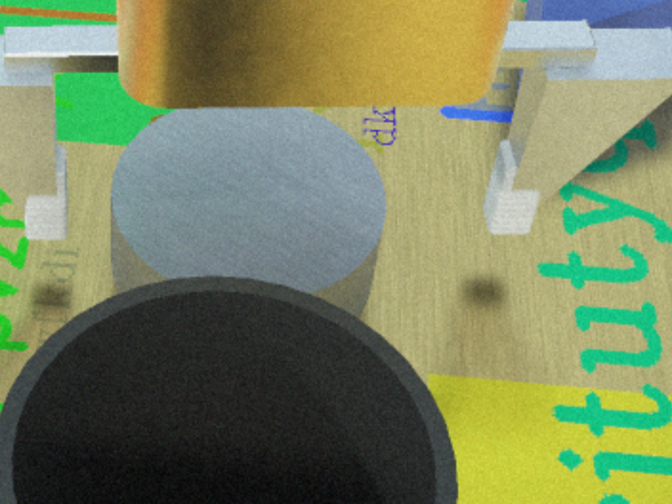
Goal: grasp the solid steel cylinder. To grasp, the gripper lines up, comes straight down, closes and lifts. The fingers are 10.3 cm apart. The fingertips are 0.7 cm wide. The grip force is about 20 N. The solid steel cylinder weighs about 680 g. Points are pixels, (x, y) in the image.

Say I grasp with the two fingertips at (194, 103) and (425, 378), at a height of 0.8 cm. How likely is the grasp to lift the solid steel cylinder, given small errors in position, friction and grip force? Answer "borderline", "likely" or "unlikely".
borderline
